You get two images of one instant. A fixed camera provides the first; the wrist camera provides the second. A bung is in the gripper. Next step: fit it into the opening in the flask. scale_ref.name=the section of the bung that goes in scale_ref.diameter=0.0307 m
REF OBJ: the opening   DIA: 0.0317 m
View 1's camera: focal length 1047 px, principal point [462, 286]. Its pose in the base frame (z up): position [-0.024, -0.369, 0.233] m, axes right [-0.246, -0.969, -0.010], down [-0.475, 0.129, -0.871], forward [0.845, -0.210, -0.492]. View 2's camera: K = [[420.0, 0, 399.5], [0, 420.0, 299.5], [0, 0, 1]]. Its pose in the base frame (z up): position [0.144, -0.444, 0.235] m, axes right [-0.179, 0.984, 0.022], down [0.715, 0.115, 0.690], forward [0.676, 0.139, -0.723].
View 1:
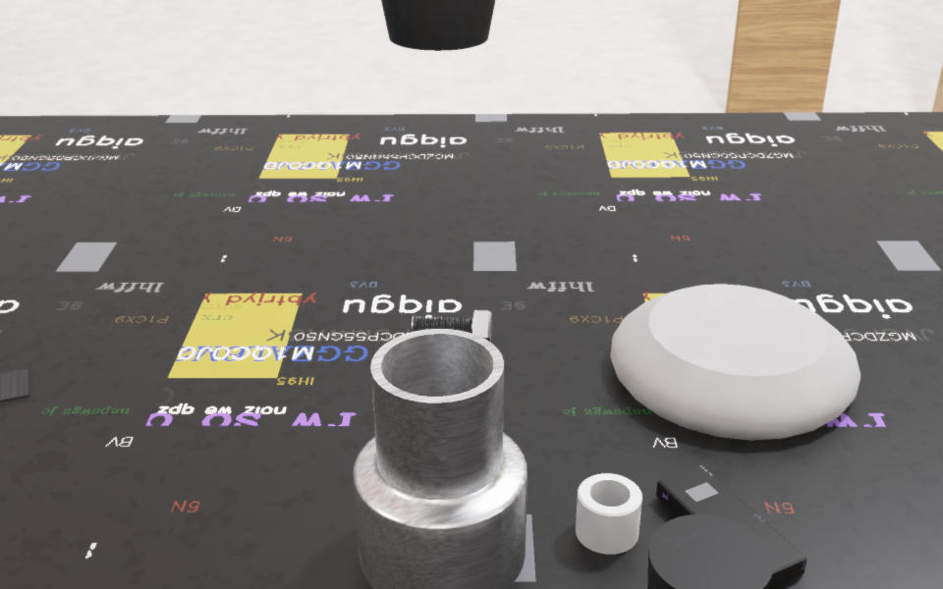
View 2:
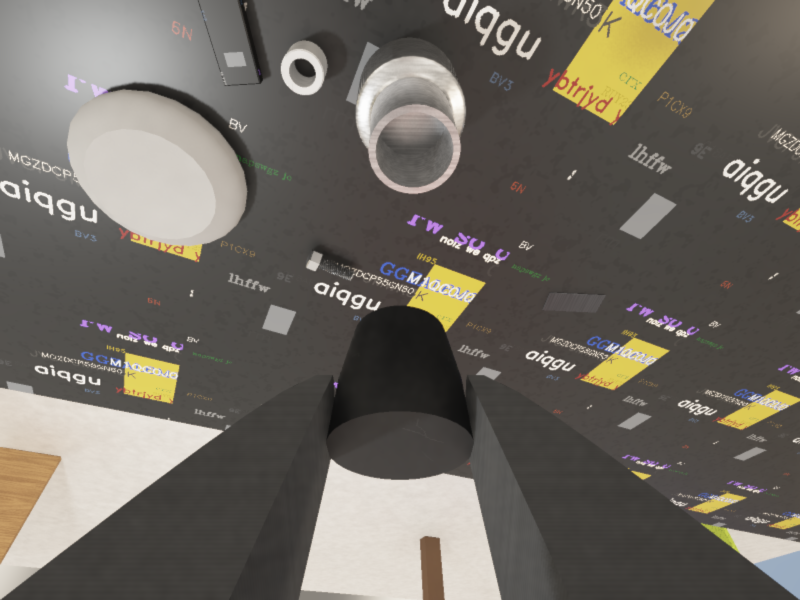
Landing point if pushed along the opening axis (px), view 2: [395, 180]
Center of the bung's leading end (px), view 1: [438, 37]
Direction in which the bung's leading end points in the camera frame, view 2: [0.00, -0.70, 0.71]
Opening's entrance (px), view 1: [437, 363]
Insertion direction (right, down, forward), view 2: [-0.02, -0.69, 0.72]
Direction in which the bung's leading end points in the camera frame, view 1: [0.00, 0.88, 0.47]

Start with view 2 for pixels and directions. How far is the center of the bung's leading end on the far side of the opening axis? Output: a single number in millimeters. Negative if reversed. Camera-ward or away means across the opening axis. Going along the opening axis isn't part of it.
12

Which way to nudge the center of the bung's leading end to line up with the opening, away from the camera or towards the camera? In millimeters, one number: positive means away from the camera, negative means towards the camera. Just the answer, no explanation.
-12
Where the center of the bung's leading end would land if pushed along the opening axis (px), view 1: [445, 335]
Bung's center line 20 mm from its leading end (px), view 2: [399, 400]
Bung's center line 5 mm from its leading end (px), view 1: [438, 17]
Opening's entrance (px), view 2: [414, 152]
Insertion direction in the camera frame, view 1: [0.01, 0.87, 0.49]
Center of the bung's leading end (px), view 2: [399, 337]
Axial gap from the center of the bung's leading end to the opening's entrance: 88 mm
